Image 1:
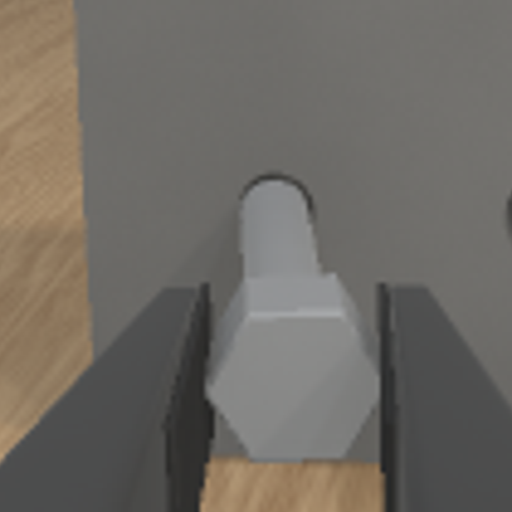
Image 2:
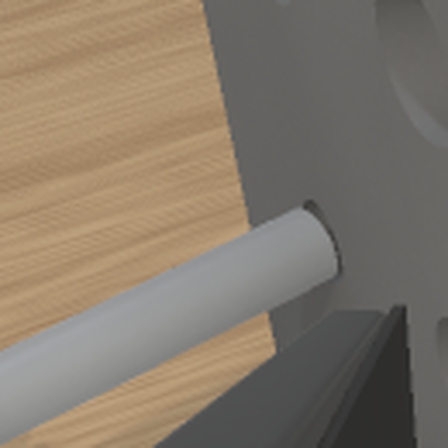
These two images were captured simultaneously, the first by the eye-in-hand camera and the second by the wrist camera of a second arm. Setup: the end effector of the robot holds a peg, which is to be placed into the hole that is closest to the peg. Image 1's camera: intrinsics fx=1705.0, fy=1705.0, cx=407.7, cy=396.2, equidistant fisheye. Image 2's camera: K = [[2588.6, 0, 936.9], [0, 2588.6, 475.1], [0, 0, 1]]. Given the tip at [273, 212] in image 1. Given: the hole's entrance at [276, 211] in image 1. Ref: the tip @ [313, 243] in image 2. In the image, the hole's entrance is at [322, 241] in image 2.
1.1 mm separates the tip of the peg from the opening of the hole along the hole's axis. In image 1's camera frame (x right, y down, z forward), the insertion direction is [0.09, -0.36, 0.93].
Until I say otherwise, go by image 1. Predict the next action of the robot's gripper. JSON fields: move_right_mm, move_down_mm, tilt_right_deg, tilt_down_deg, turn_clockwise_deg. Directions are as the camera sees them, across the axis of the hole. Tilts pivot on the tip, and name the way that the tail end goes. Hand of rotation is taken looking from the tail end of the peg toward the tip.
{"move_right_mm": 0.1, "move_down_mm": 0.1, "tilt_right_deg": -12, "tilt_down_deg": -2, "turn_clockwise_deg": 0}
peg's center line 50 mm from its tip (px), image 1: [291, 344]
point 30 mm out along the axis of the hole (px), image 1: [234, 276]
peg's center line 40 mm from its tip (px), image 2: [15, 391]
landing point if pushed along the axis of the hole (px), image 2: [322, 240]
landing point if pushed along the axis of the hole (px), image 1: [275, 210]
